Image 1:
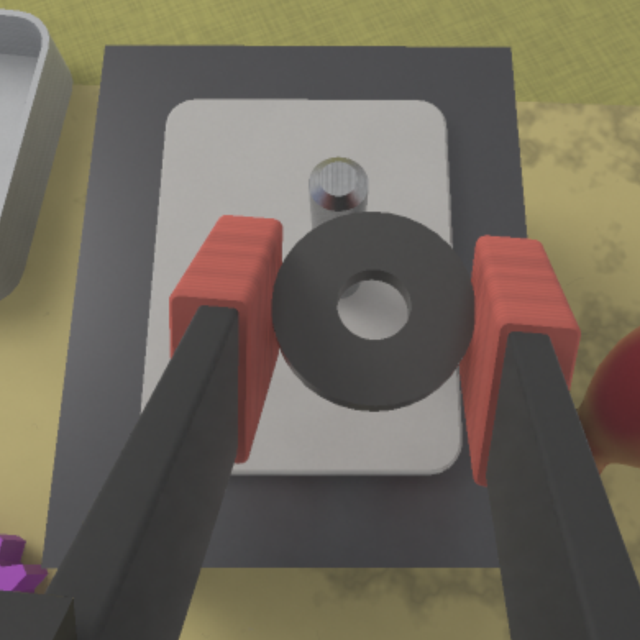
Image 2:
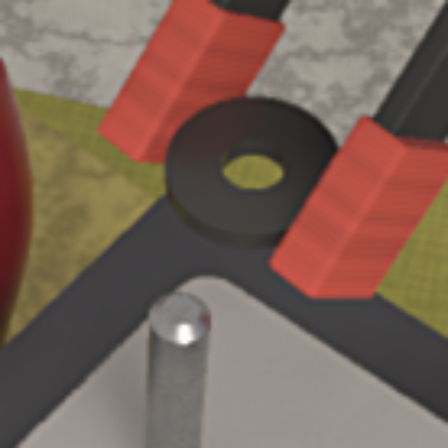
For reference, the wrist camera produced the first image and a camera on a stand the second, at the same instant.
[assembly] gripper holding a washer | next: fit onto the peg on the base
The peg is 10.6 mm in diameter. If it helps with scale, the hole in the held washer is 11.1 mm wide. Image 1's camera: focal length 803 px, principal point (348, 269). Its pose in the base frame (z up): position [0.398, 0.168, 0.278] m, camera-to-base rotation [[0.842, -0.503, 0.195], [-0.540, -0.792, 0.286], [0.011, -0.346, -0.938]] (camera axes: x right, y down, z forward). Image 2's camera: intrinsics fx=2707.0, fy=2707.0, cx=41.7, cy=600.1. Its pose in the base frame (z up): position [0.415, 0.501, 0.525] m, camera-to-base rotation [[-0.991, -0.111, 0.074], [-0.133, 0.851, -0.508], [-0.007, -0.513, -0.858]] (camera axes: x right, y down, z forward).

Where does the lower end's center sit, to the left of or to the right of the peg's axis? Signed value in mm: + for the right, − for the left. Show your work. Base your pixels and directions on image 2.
Lower end at (252, 180), peg at (180, 310)
Gap along the axis ≈ 6.0 mm
Pushed straight on, it lands at (250, 202)
Its miss has a component of 61.3 px to the right
Scale that way ≈ 5.79 px/mm
Offset = 61.3 / 5.79 = 10.6 mm
Final answer: 10.6

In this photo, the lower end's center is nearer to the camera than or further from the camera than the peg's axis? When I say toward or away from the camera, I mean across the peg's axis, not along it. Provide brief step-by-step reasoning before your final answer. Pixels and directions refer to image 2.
Image 2: lower end at (252, 180), peg at (180, 310)
Image 1: lower end at (372, 313), peg at (338, 178)
Let g be the gap along the axis, d the offset away from image 2's camera, and s the offset to the right in image 2
s ≈ 10.6 mm
In image 2 it looks 23.0 mm out along the axis: 0.6 g + 0.8 d - 0.02 s = 23.0
In image 1 it looks -20.7 mm out along the axis: 0.45 g - 0.74 d - 0.51 s = -20.7
Solving: g = 6.1 mm, d = 24.4 mm
Final answer: further

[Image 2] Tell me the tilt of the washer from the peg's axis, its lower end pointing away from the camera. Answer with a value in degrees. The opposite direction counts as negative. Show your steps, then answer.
Lower end at (252, 180)
10 mm back along its center line: (254, 142)
If it were straight, that would be at (256, 142)
The difference has a component of 0.3 px nearer to the camera
At about 4.53 px/mm, that's 0.3 / 4.53 = 0.1 mm
Its top leans asin(0.1 / 10) = 1° that way, so its lower end points further from the camera
Final answer: 1

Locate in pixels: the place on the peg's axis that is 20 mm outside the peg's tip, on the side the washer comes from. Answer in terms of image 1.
(338, 118)

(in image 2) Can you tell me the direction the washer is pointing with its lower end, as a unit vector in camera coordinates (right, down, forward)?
[0.04, 0.51, 0.86]

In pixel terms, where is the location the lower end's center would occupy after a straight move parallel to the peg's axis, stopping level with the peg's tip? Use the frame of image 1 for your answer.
(370, 324)
